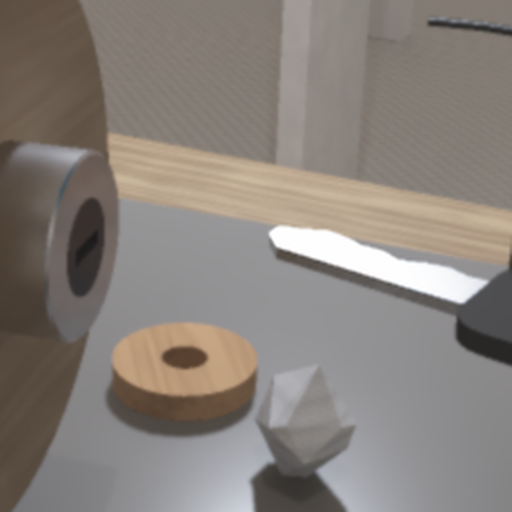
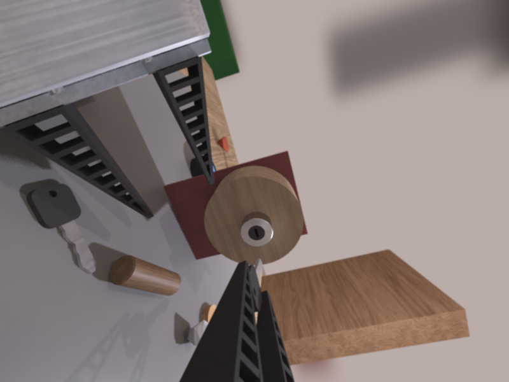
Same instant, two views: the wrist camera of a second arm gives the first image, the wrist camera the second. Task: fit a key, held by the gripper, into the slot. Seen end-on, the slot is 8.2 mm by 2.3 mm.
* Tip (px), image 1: (274,236)
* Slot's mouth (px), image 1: (86,247)
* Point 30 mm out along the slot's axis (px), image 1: (300,278)
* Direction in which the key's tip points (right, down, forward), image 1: [-0.78, -0.28, 0.55]
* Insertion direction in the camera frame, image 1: [-0.95, -0.15, 0.28]
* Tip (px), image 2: (260,262)
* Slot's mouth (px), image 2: (256,232)
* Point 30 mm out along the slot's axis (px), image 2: (255,255)
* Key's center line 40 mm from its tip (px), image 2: (253,286)
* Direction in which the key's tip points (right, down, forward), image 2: [0.12, 0.01, 0.99]
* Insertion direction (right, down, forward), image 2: [0.03, -0.33, 0.94]
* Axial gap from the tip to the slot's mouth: 23.8 mm
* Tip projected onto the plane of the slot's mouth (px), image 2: (260,244)
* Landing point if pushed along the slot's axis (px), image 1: (115,215)

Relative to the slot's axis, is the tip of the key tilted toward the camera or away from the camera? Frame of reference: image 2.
Away

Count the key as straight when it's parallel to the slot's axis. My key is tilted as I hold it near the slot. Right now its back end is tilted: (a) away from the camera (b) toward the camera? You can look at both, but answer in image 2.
b

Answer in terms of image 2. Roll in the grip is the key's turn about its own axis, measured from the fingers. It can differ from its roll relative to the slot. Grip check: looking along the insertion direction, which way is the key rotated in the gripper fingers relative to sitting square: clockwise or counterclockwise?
Clockwise

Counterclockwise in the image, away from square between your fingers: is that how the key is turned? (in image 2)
No

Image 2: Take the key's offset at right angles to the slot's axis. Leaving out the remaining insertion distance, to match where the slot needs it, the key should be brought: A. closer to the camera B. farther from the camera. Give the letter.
A

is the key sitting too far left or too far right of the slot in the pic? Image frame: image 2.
too far right

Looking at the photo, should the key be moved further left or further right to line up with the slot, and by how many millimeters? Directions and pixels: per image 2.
Further left, 3.6 mm

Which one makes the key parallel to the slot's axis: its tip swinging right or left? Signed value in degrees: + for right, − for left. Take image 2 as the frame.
-6

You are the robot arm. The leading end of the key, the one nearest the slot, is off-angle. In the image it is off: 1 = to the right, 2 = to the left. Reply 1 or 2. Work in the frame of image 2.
1

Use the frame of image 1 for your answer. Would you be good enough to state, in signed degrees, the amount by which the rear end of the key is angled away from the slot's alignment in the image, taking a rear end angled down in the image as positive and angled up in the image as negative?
+8°

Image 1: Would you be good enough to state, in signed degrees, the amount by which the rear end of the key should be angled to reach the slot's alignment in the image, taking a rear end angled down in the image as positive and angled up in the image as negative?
-8°
